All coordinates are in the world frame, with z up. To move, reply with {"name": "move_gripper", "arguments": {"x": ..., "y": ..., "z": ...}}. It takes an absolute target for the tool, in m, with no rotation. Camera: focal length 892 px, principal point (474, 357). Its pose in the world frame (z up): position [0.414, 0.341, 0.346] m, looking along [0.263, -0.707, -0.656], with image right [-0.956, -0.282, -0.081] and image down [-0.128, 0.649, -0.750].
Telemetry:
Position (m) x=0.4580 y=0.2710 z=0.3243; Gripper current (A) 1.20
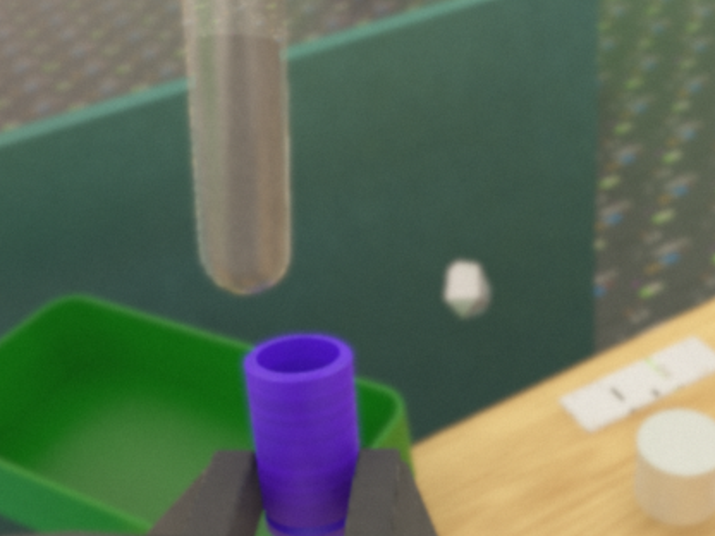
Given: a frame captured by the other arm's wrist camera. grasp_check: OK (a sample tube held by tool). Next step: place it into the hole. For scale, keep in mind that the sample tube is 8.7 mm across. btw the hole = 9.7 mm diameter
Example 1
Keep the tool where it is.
{"name": "move_gripper", "arguments": {"x": 0.4580, "y": 0.2710, "z": 0.3243}}
